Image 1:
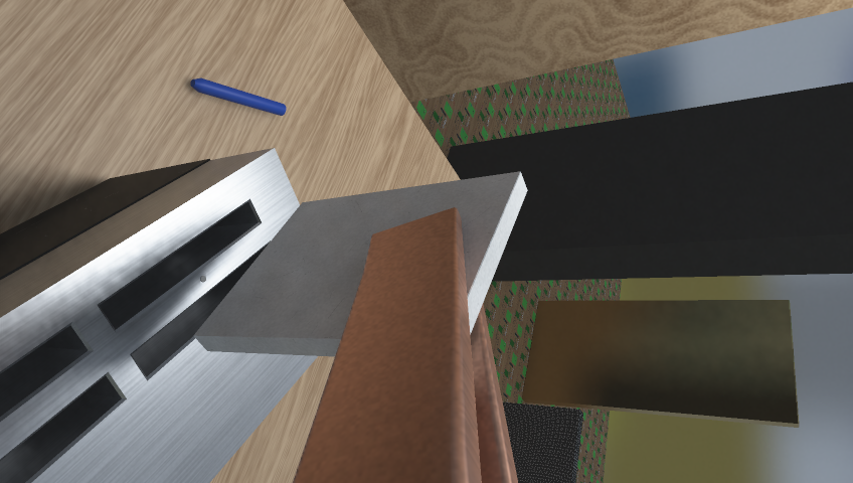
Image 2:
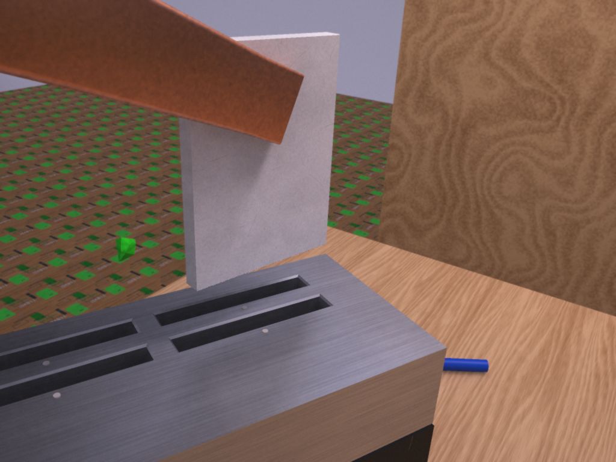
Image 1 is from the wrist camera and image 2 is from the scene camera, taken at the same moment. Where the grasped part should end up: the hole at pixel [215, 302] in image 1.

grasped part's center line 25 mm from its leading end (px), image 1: [322, 265]

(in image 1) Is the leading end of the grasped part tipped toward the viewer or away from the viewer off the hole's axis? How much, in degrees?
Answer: 0.2° away

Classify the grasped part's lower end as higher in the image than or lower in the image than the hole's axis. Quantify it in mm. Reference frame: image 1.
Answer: 9.9 mm higher

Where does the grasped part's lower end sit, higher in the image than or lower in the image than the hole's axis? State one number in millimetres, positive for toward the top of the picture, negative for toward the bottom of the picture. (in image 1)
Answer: 9.9

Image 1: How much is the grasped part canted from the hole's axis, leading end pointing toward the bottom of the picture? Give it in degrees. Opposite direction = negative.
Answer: 0.8
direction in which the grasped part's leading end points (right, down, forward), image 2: [-0.05, 0.91, 0.42]
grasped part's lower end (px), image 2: [261, 262]
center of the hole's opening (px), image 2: [255, 320]
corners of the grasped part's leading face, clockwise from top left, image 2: [186, 283], [314, 238], [325, 244], [196, 291]
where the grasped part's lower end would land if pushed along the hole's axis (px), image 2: [260, 305]
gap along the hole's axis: 18.2 mm
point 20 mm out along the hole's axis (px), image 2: [255, 271]
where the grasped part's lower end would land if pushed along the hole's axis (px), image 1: [218, 271]

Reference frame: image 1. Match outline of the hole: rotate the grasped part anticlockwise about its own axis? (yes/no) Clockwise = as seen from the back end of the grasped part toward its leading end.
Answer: no
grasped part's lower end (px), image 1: [259, 269]
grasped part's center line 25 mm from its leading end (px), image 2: [262, 197]

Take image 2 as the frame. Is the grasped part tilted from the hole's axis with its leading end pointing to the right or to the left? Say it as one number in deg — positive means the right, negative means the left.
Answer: 0.2

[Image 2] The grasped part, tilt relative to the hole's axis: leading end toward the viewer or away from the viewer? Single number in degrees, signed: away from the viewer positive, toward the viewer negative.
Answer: -0.8

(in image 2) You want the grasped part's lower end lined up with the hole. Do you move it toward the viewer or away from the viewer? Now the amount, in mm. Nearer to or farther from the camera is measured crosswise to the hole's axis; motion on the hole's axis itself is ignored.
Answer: 9.8 mm toward

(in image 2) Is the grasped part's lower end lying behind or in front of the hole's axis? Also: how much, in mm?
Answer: 9.8 mm behind
